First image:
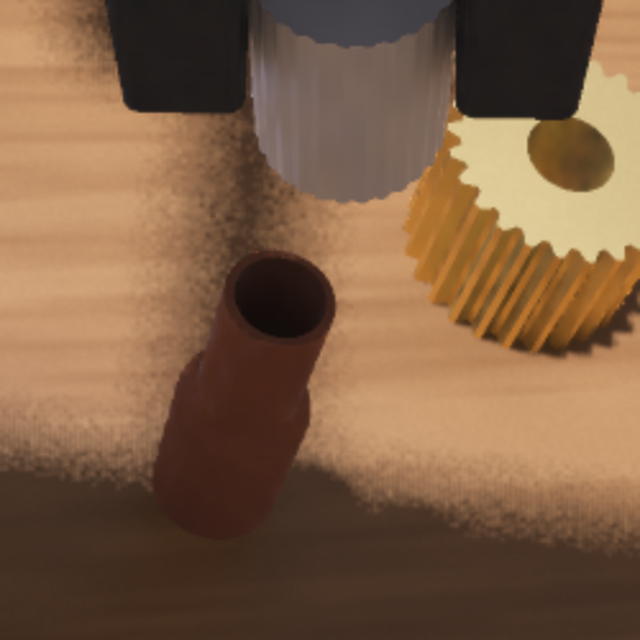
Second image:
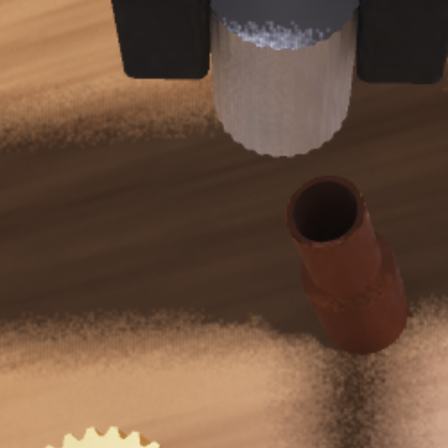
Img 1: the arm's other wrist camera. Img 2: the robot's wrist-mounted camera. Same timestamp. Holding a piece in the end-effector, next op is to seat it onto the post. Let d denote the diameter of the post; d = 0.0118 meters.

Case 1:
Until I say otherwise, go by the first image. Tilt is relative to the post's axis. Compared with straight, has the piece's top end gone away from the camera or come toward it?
Toward

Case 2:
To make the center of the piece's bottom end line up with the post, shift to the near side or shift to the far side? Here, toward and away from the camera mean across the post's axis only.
far side

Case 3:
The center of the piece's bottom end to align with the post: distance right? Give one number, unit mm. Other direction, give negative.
-0.6

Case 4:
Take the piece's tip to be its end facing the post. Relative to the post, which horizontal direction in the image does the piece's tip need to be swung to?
Left
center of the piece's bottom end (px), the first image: x=350, y=121
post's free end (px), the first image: x=280, y=297
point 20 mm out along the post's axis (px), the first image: x=323, y=176
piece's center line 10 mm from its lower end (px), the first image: x=352, y=45
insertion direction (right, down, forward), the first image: [-0.21, 0.38, 0.90]
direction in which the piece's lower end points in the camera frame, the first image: [0.01, 0.33, 0.94]
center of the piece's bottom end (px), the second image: x=281, y=98
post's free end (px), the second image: x=324, y=211
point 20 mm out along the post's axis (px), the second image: x=298, y=144
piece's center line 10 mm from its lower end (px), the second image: x=282, y=46
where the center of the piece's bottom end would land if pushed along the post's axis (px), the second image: x=322, y=204
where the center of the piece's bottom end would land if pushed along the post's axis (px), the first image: x=283, y=307

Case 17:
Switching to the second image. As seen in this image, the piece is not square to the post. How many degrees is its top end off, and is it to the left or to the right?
13 degrees, to the right

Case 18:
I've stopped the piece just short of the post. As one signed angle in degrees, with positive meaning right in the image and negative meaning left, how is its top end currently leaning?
13°
